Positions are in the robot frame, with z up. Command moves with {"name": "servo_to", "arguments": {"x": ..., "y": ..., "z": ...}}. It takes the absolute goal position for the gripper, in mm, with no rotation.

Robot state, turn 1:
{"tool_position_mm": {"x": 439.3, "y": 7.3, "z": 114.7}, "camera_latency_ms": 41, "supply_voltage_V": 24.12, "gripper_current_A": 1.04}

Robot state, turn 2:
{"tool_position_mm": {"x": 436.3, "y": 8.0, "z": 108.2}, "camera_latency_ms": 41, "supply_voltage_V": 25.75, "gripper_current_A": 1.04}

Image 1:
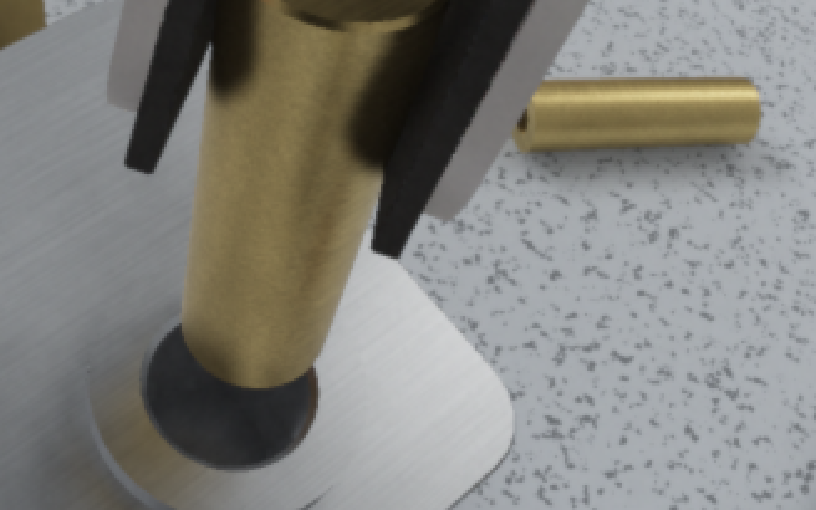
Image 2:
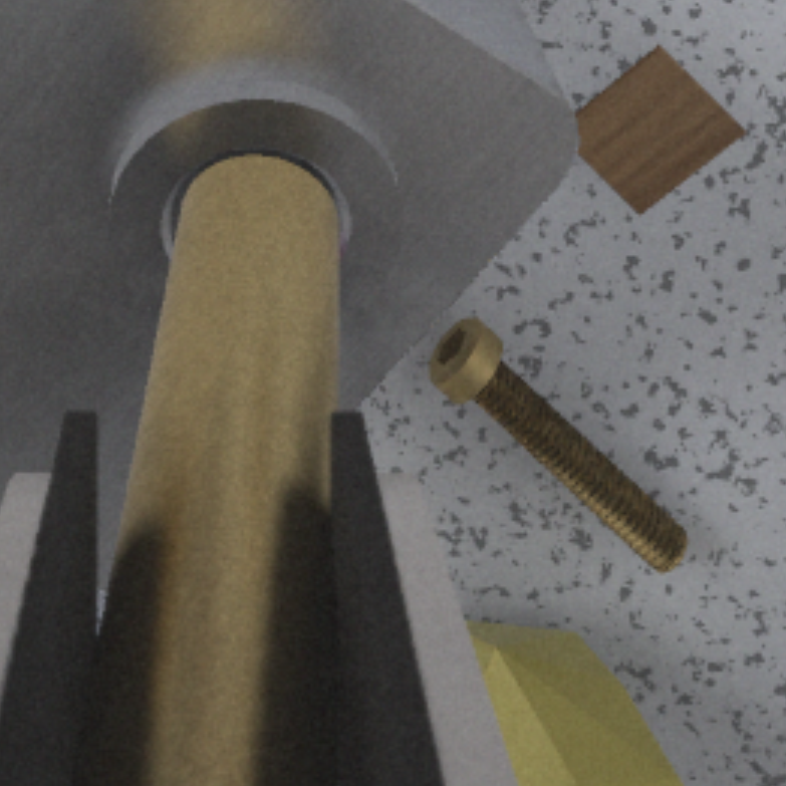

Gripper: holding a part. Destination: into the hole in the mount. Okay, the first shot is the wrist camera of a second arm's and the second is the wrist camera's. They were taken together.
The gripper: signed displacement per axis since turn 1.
{"x": -3.0, "y": 0.7, "z": -6.5}
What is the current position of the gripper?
{"x": 436.3, "y": 8.0, "z": 108.2}
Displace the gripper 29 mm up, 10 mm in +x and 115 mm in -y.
{"name": "servo_to", "arguments": {"x": 446.3, "y": -107.0, "z": 137.2}}
